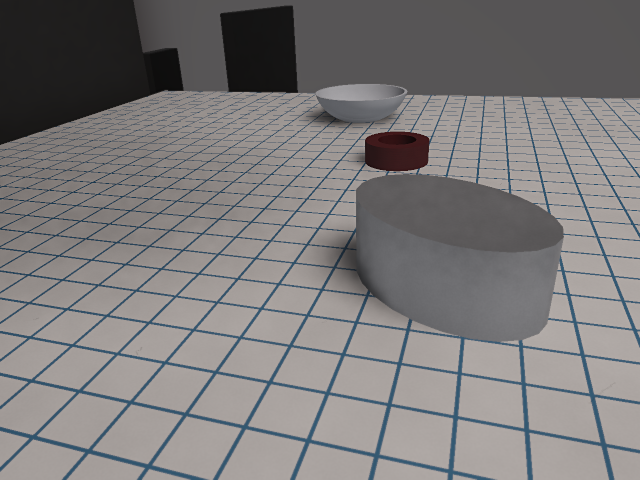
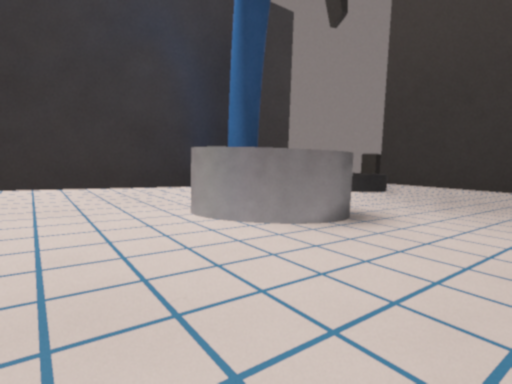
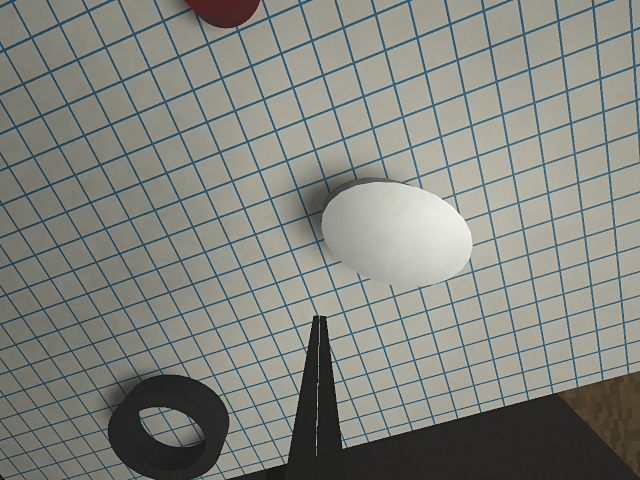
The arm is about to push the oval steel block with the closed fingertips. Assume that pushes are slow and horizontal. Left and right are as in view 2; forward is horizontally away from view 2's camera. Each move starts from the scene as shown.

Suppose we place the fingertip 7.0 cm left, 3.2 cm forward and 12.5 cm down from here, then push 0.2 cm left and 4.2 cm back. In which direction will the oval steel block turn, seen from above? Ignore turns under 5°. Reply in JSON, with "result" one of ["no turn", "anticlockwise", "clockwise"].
{"result": "anticlockwise"}

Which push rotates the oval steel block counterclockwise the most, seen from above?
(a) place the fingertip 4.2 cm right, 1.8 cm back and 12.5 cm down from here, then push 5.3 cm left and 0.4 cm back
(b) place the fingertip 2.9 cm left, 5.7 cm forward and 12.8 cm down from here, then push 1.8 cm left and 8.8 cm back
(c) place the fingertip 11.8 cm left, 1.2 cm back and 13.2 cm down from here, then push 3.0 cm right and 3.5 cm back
(c)

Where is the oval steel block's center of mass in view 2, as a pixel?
(270, 182)

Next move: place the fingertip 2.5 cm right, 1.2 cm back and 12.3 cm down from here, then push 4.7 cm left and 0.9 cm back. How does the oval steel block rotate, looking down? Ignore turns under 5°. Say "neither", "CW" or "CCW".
neither

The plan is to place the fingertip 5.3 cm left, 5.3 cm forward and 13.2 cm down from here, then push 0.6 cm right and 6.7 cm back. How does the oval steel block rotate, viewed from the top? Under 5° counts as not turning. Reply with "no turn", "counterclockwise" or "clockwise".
no turn

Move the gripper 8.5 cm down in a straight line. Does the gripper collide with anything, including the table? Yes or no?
No

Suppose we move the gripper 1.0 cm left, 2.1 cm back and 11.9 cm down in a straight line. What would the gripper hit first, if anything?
The oval steel block

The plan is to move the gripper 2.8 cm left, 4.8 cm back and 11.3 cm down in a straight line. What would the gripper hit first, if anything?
The oval steel block

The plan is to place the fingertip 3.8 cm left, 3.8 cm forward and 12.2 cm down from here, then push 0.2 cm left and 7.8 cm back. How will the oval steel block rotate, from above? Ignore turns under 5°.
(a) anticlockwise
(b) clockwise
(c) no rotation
b

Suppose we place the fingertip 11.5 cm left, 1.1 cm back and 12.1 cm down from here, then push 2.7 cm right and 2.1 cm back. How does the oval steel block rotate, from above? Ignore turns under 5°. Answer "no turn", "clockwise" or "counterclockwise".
counterclockwise
